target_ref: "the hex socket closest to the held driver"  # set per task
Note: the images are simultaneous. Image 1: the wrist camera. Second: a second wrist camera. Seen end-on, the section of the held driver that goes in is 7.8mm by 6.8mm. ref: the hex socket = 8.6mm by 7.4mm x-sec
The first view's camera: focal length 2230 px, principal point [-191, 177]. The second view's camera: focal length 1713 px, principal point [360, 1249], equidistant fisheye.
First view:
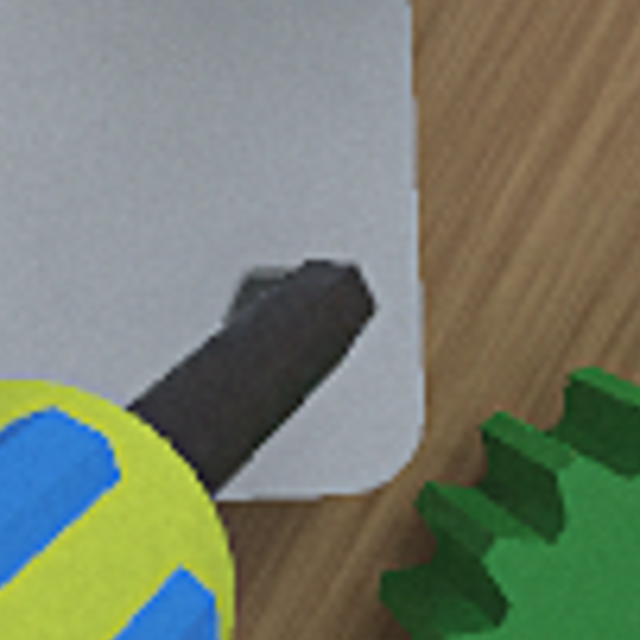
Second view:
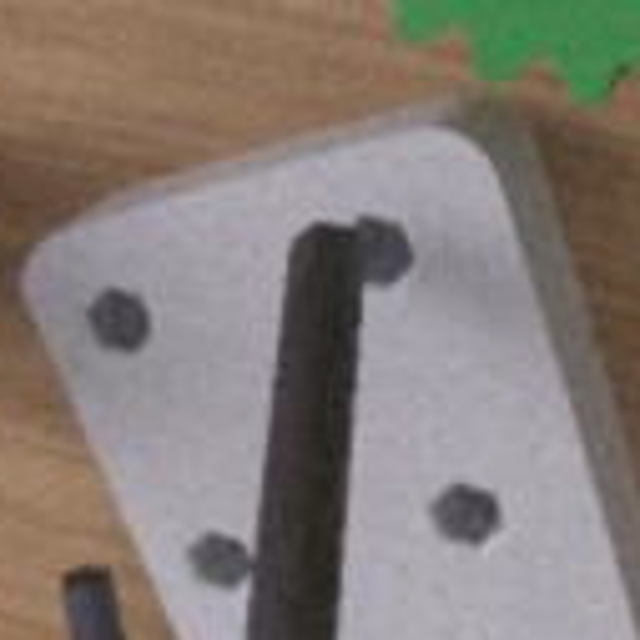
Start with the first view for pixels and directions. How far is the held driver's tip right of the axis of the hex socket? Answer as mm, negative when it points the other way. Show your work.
Tip at [331, 301], hex socket at [275, 319]
Gap along the axis ≈ 6.0 mm
Pushed straight in, it lands at [316, 293]
Its miss has a component of 41.1 px right
Scale that way ≈ 12.0 px/mm
Offset = 41.1 / 12.0 = 3.4 mm
So: 3.4
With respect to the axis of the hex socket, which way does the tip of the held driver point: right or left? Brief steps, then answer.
Tip at [331, 301]
50 mm back along its center line: [147, 472]
If it were straight, that would be at [510, 398]
The difference has a component of 344.7 px left
At about 16.79 px/mm, that's 344.7 / 16.79 = 20.5 mm
Its rear end leans asin(20.5 / 50) = 24° that way, so its tip points right
So: right
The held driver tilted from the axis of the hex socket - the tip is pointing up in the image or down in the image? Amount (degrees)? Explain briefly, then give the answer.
Tip at [331, 301]
50 mm back along its center line: [147, 472]
If it were straight, that would be at [510, 398]
The difference has a component of 89.0 px down in the image
At about 16.56 px/mm, that's 89.0 / 16.56 = 5.4 mm
Its rear end leans asin(5.4 / 50) = 6° that way, so its tip points up in the image
So: up, 6°
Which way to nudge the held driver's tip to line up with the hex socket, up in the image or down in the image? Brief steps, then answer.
Tip at [331, 301], hex socket at [275, 319]
Gap along the axis ≈ 6.0 mm
Pushed straight in, it lands at [316, 293]
Its miss has a component of 26.8 px up in the image
Scale that way ≈ 11.88 px/mm
Offset = 26.8 / 11.88 = 2.3 mm
So: down
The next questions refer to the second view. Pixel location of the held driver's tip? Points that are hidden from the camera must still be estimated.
[328, 244]
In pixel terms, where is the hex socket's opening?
[375, 254]
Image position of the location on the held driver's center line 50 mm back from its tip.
[293, 618]
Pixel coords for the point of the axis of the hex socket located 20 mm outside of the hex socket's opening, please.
[315, 315]
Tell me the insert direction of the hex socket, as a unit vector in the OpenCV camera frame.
[0.29, -0.75, 0.59]
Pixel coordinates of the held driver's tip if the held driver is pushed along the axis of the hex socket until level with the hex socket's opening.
[346, 228]
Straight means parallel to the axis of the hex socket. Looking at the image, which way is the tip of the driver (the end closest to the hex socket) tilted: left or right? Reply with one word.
left
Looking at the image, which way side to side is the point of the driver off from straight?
Left
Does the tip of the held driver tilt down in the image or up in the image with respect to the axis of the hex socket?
up
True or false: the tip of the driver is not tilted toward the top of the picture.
False
